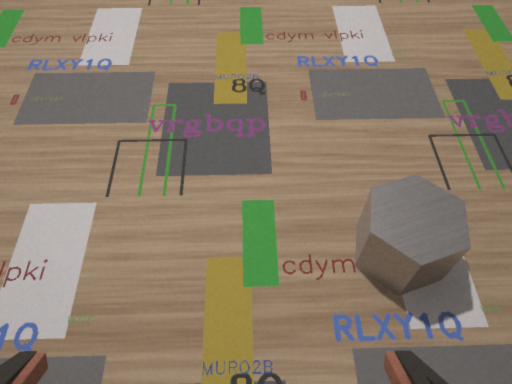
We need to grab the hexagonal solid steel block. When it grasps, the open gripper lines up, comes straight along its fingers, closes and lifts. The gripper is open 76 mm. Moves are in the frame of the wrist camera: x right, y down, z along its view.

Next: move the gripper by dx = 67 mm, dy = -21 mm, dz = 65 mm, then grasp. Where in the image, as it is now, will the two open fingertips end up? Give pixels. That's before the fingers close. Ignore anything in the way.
(308, 236) and (505, 236)

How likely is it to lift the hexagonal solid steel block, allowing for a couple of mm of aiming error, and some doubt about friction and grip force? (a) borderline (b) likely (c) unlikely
b
